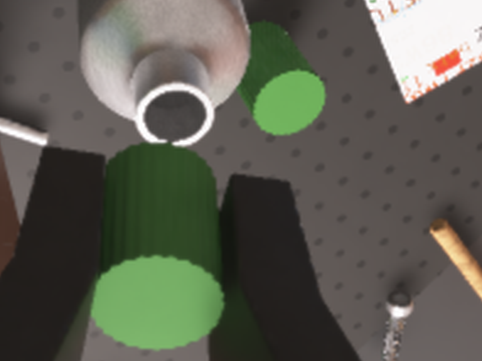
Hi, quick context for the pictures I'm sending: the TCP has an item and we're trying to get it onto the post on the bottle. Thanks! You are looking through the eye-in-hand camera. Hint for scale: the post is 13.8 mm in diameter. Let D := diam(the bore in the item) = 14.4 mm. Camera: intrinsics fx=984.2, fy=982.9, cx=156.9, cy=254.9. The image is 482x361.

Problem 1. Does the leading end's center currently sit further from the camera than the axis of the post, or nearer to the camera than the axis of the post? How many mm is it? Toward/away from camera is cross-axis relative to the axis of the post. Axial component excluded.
further, 0.6 mm
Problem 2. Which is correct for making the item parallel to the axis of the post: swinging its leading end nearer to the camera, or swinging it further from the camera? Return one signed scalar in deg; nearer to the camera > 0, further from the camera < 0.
2
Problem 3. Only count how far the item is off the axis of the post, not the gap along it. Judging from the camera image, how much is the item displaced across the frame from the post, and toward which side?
4.7 mm toward the left
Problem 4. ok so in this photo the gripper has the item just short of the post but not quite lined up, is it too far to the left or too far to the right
too far to the left
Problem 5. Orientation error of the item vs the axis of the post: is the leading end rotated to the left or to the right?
right
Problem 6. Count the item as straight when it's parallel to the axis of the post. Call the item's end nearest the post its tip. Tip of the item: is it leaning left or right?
Right.
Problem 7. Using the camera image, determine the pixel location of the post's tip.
(174, 116)
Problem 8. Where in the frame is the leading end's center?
(156, 189)
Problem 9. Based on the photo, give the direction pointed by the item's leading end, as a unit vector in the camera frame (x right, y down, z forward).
[0.00, -0.69, 0.72]
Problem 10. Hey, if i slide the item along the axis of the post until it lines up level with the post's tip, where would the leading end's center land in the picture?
(148, 122)
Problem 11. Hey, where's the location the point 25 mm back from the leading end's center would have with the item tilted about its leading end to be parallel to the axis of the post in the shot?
(170, 302)
